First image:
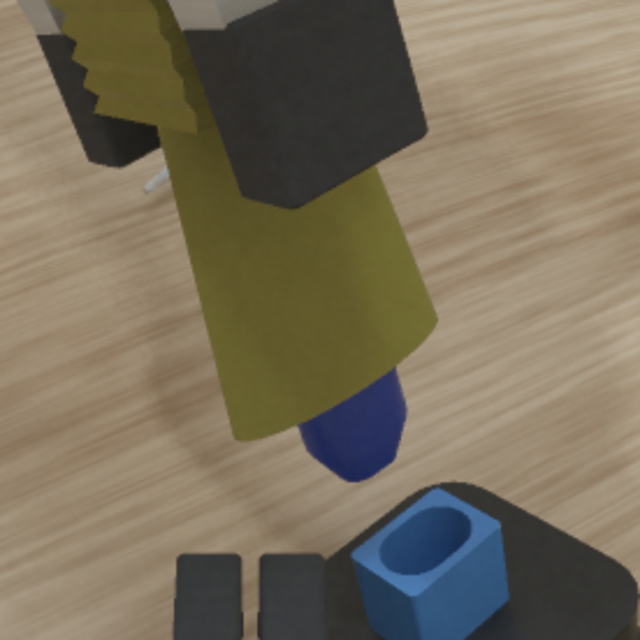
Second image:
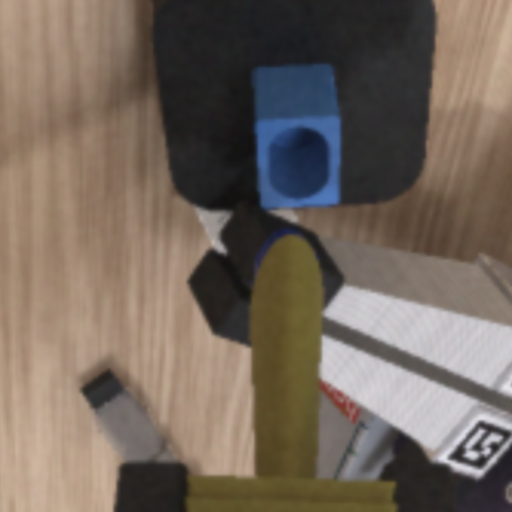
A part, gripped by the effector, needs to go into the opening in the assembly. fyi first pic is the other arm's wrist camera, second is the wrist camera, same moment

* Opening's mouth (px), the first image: [425, 539]
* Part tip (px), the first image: [367, 462]
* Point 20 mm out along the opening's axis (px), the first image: [403, 432]
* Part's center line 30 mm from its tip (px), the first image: [305, 269]
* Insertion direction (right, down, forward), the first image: [0.25, 0.74, 0.62]
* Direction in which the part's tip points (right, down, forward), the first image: [0.30, 0.75, 0.59]
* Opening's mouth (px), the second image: [299, 164]
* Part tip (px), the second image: [286, 249]
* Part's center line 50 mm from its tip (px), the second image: [286, 501]
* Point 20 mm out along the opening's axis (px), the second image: [307, 240]
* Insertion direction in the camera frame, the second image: [-0.05, -0.75, 0.65]
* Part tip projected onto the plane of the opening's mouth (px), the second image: [280, 186]
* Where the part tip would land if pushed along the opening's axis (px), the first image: [387, 548]
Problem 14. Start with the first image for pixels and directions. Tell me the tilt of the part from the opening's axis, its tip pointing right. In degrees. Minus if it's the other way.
3
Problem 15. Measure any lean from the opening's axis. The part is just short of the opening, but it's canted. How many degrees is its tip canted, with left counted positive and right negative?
-3°
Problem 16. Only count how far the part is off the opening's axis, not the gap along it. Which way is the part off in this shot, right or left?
It's off to the left.
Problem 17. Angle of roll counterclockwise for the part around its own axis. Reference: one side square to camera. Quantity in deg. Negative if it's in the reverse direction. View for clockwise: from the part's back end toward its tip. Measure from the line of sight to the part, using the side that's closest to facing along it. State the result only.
27
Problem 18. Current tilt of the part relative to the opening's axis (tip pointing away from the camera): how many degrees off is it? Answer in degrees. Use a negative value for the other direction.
-2
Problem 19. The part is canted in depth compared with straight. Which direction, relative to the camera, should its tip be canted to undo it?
Away from the camera
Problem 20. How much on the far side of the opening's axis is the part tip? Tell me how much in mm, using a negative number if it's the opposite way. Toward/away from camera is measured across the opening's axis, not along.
0.0
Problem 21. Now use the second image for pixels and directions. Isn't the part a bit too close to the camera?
No
